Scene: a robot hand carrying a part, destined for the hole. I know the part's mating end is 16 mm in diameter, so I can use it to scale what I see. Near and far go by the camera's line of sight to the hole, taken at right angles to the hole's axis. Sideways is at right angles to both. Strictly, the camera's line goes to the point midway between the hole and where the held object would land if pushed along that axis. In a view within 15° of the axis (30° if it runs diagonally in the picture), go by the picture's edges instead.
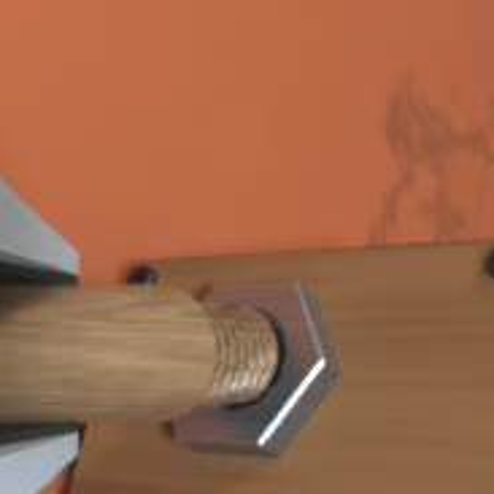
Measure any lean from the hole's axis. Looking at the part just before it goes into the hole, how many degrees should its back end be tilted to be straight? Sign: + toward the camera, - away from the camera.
-12°
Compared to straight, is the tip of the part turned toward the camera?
No
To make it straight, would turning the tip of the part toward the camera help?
Yes
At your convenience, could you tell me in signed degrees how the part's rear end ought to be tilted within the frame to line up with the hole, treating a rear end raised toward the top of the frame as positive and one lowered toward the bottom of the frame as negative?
+20°
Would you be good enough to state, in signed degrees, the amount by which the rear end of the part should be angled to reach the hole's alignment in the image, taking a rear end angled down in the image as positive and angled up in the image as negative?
-20°
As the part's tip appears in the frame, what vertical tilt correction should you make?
Tip tilted down
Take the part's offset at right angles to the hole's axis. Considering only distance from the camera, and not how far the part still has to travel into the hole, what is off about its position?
It is too close to the camera
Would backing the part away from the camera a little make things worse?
No
